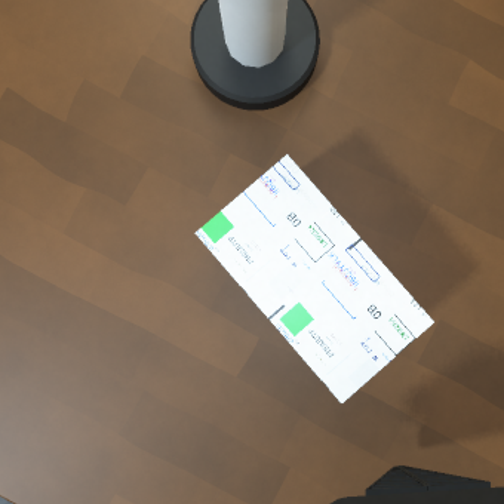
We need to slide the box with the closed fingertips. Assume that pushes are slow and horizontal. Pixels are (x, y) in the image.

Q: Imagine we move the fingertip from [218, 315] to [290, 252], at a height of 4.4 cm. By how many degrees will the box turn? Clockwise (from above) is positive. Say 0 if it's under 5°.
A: 36
